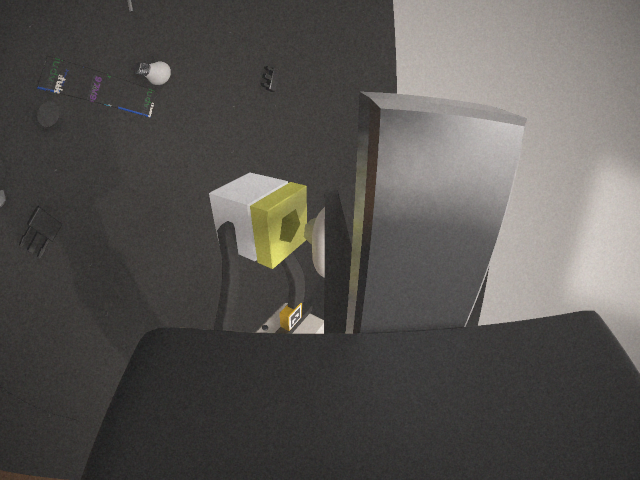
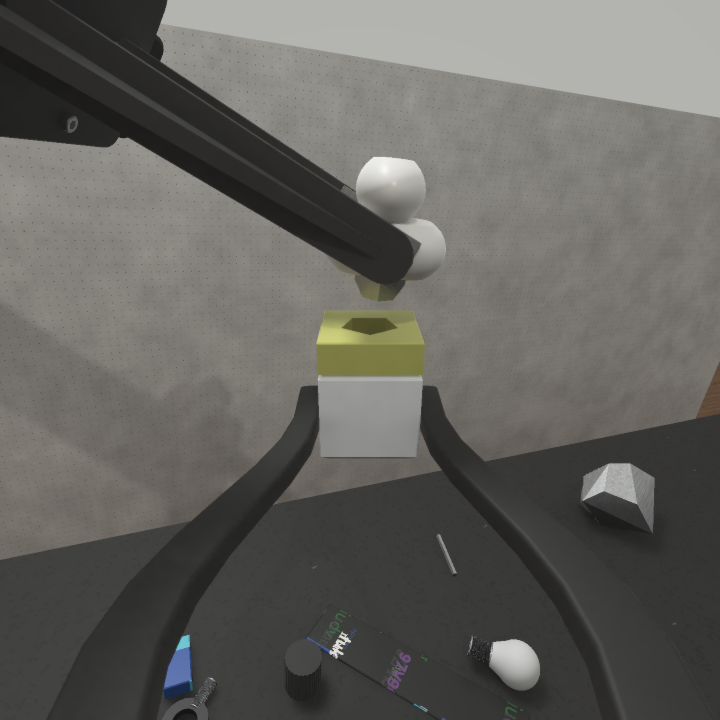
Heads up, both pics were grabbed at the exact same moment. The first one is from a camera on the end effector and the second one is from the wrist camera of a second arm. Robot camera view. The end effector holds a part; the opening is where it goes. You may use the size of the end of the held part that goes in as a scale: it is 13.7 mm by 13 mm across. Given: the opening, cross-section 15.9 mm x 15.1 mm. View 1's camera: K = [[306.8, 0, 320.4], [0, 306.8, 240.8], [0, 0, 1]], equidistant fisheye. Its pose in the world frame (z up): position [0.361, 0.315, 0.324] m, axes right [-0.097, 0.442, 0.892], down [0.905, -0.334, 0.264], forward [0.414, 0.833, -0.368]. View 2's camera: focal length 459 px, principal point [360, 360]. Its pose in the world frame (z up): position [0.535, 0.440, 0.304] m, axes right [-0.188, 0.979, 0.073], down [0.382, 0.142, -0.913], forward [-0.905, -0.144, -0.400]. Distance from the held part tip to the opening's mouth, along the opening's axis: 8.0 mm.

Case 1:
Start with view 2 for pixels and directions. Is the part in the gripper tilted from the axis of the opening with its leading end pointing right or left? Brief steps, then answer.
Leading end at [377, 297]
30 mm back along its center line: [391, 182]
If it were straight, that would be at [379, 181]
The difference has a component of 11.8 px right
At about 3.96 px/mm, that's 11.8 / 3.96 = 3.0 mm
Its back end leans asin(3.0 / 30) = 6° that way, so its leading end points left
Final answer: Left

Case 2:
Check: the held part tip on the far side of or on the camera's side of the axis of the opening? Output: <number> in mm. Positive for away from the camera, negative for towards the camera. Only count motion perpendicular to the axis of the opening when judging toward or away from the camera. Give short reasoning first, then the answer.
View 2: leading end at [377, 297], opening at [369, 325]
View 1: leading end at [308, 229], opening at [290, 226]
Let g be the gap along the axis, d the offset away from view 2's camera, and s the offset to the right in view 2
s ≈ 2.2 mm
In view 2 it looks 7.7 mm out along the axis: 0.95 g + 0.32 d = 7.7
In view 1 it looks -1.4 mm across the axis (down is positive): -0.81 d - 0.58 s = -1.4
Solving: g = 8.1 mm, d = 0.2 mm
Final answer: +0.2

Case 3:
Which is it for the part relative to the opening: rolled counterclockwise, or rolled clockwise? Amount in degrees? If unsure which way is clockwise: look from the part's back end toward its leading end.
2° clockwise

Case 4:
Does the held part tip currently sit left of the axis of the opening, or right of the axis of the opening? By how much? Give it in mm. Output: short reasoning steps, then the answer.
Leading end at [377, 297], opening at [369, 325]
Gap along the axis ≈ 8.0 mm
Pushed straight in, it lands at [377, 324]
Its miss has a component of 7.7 px right
Scale that way ≈ 3.52 px/mm
Offset = 7.7 / 3.52 = 2.2 mm
Final answer: 2.2 mm right
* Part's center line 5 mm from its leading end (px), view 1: [318, 232]
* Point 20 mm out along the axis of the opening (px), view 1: [329, 240]
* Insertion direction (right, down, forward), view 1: [-0.86, -0.29, 0.43]
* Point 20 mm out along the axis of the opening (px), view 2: [370, 253]
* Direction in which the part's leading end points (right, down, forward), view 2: [-0.10, 0.92, 0.37]
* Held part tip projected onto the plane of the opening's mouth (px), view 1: [292, 224]

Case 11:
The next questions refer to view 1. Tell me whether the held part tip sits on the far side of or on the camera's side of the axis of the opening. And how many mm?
1.7 mm to the far side

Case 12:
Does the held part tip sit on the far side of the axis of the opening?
Yes
